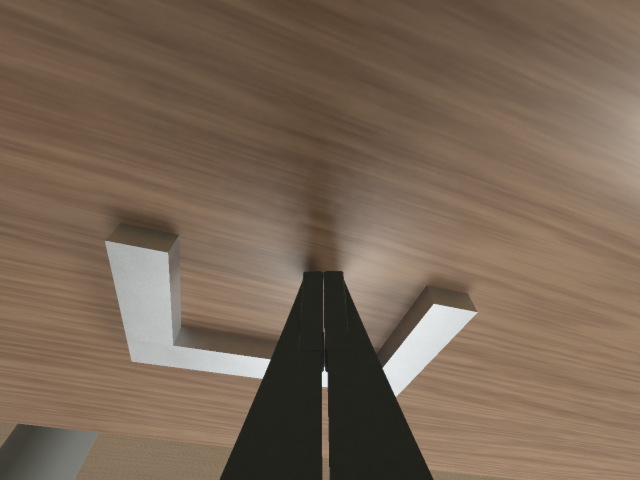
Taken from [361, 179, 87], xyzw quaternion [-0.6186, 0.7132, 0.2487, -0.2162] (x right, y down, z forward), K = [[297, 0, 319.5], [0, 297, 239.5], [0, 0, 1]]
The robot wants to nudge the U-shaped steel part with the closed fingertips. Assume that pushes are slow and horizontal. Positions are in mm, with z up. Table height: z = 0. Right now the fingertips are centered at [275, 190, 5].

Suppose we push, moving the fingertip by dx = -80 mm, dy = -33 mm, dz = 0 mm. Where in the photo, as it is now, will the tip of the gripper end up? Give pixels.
[401, 376]

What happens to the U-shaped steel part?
It slides, and turns clockwise by about 15° (seen from above).

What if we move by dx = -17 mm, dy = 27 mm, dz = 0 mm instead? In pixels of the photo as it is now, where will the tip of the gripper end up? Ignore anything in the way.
[268, 316]

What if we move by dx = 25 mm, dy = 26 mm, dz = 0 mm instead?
[239, 241]

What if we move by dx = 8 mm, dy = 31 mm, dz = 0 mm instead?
[240, 276]

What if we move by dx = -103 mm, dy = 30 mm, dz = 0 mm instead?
[298, 402]
